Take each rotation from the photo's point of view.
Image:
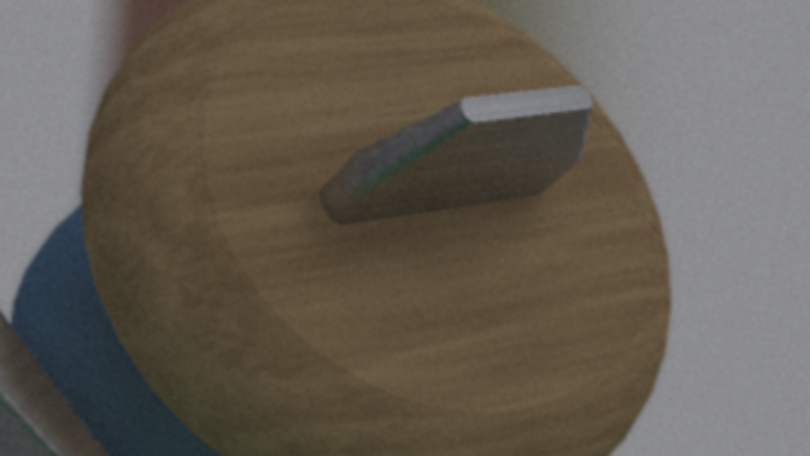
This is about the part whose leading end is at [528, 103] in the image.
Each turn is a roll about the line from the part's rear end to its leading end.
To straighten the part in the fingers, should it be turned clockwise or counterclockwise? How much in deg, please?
18 degrees counterclockwise

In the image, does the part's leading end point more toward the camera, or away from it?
toward

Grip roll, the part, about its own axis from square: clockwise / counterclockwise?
clockwise
